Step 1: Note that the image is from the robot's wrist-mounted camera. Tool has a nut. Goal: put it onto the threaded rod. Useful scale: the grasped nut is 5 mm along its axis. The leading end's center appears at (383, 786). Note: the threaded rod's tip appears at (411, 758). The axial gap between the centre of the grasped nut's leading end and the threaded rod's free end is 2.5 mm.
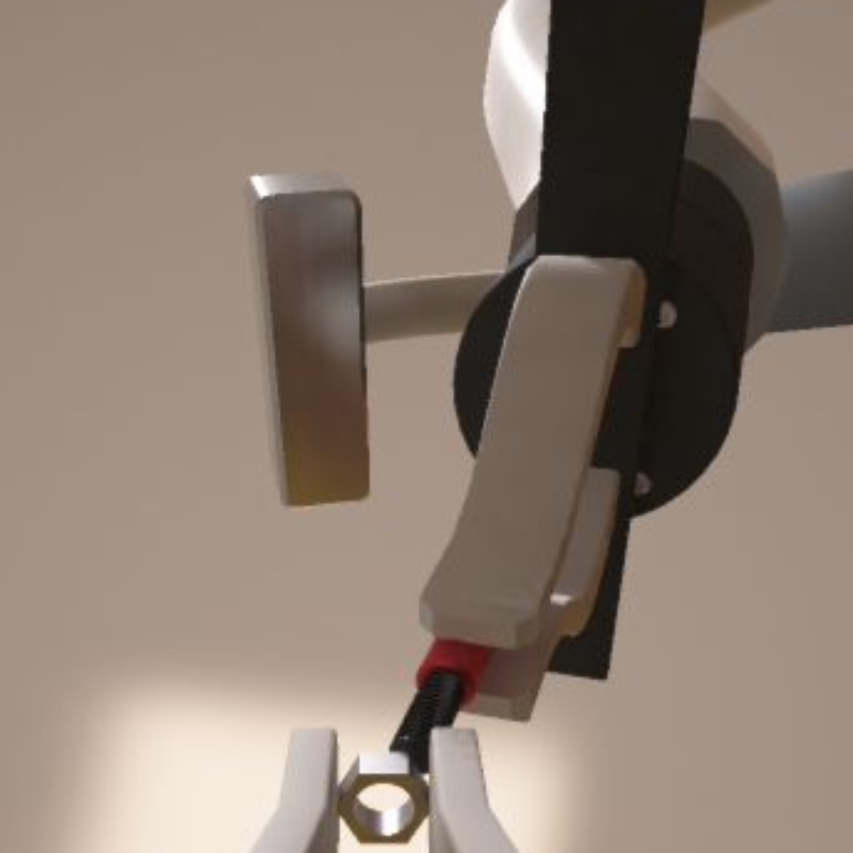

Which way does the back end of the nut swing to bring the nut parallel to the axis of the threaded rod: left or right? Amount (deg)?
left, 13°
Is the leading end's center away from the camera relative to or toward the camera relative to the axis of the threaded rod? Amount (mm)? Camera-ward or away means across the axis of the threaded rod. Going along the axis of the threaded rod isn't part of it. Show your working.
Leading end at (383, 786), threaded rod at (411, 758)
Gap along the axis ≈ 2.5 mm
Pushed straight on, it lands at (389, 773)
Its miss has a component of 23.2 px away from the camera
Scale that way ≈ 6.07 px/mm
Offset = 23.2 / 6.07 = 3.8 mm
Answer: away, 3.8 mm
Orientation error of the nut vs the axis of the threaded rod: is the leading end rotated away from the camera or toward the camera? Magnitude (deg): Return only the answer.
away, 16°
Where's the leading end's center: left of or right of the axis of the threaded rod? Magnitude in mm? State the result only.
left, 1.5 mm
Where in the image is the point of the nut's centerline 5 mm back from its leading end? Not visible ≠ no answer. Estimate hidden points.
(383, 809)
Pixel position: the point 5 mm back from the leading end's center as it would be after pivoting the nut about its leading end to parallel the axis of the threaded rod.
(370, 813)
